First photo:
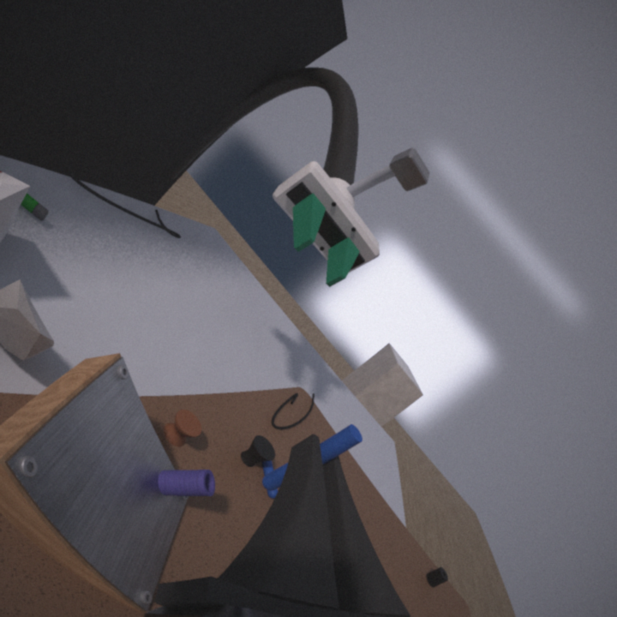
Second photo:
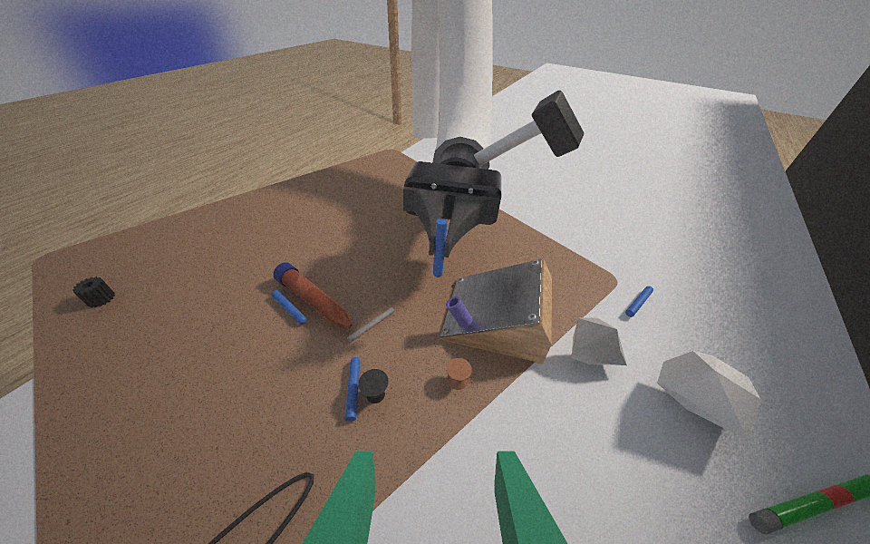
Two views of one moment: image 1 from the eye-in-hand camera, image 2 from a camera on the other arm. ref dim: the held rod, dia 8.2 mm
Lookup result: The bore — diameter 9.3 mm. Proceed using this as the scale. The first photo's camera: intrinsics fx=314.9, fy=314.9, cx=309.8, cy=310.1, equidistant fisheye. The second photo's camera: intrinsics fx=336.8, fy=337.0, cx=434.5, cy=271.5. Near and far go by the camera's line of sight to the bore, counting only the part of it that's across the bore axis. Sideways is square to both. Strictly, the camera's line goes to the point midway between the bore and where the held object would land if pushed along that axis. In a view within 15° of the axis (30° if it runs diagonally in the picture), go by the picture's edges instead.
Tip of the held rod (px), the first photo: [265, 484]
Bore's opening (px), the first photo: [209, 482]
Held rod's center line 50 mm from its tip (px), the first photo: [352, 435]
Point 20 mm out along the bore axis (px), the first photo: [248, 481]
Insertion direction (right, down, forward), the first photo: [-0.98, 0.18, 0.04]
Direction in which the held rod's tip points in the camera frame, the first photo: [-0.74, 0.62, 0.26]
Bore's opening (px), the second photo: [452, 302]
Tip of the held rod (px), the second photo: [437, 276]
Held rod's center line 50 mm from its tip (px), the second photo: [441, 223]
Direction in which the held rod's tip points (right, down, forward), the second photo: [-0.06, 0.78, 0.63]
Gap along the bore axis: 28.6 mm
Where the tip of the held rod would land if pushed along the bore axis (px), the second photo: [452, 299]
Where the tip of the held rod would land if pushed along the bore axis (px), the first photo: [208, 487]

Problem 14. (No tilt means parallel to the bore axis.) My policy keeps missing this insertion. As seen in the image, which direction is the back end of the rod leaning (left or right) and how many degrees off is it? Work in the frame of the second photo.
Right, 29 degrees

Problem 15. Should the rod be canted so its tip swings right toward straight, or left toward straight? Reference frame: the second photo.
Right

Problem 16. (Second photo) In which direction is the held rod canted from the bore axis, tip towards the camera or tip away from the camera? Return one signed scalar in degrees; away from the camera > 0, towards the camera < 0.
15

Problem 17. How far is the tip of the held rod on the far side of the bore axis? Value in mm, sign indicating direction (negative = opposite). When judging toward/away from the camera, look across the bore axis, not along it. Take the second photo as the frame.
2.7
